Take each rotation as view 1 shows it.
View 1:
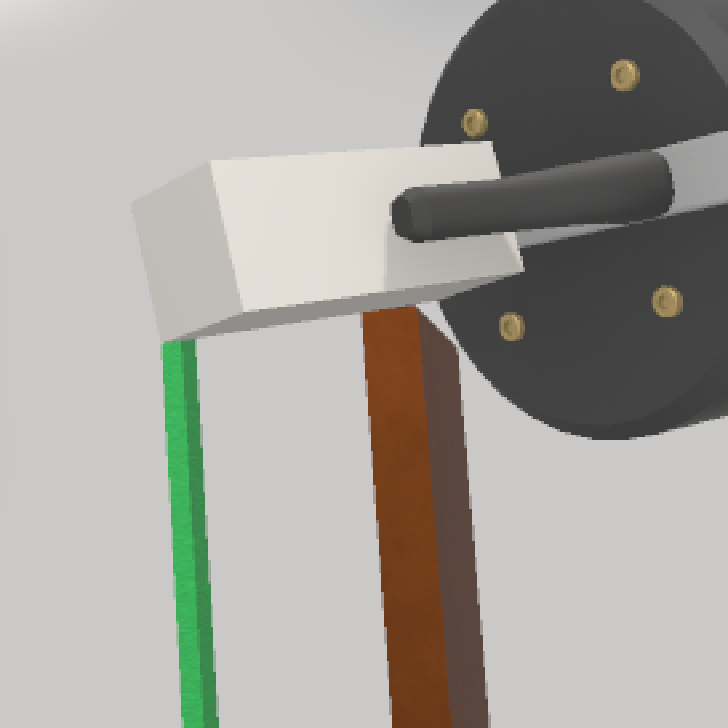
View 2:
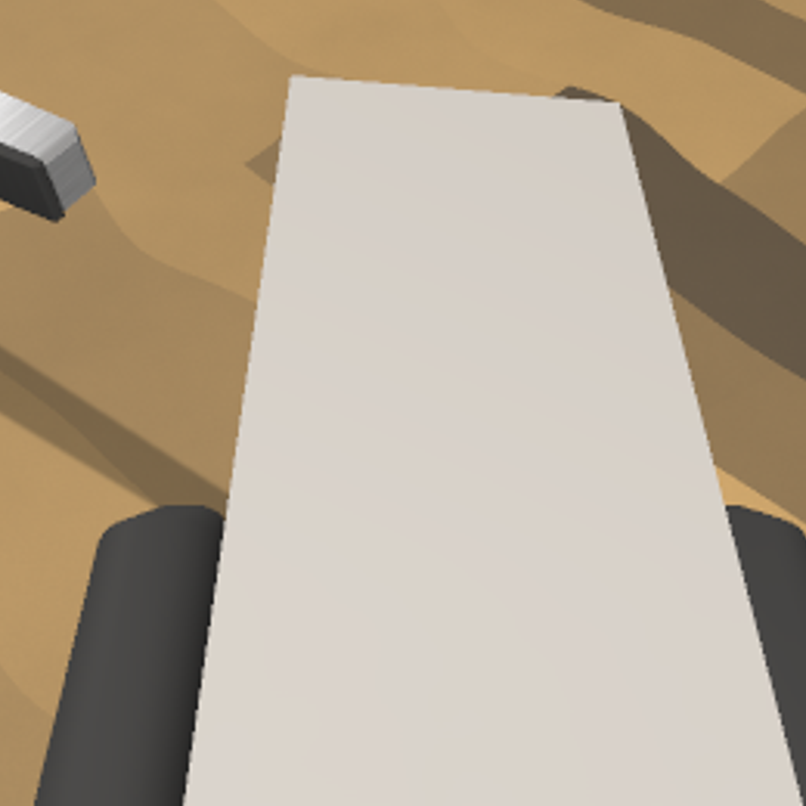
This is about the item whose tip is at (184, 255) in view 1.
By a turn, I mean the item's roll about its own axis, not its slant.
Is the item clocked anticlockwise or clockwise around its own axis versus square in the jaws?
anticlockwise

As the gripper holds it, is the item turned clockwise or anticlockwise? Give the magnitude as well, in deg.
anticlockwise, 5°
